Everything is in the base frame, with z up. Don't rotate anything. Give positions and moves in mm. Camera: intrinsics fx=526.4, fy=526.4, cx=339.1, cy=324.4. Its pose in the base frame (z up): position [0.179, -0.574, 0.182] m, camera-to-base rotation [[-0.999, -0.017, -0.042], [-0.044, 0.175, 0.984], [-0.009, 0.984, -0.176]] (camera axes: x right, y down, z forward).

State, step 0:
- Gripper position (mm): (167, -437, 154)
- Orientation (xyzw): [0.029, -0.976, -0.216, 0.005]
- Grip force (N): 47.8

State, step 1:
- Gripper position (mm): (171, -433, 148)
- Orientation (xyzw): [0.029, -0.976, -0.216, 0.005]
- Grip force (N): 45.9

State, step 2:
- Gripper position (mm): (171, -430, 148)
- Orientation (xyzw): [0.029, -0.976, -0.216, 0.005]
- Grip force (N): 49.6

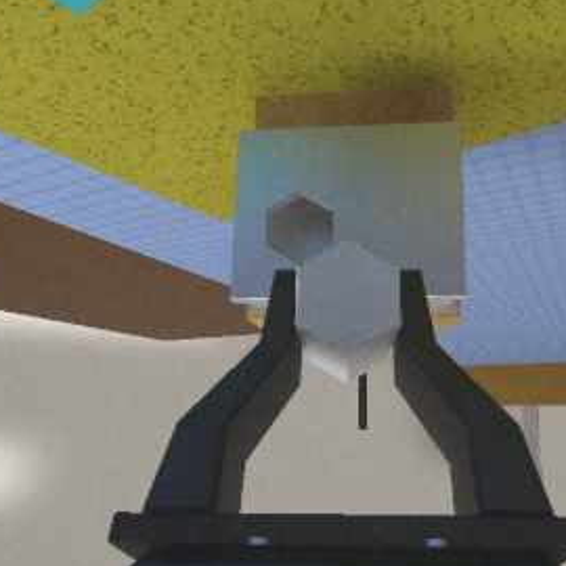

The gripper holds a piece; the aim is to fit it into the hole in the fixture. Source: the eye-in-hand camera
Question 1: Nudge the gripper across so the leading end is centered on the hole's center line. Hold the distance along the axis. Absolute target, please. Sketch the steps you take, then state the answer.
Now at (171, -430, 148)
Move by (20, 3, -46)
x: 171 + 20 = 191
y: -430 + 3 = -427
z: 148 - 46 = 102
Answer: (191, -427, 102)
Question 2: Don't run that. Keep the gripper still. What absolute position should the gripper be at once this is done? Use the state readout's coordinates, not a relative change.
(171, -430, 148)
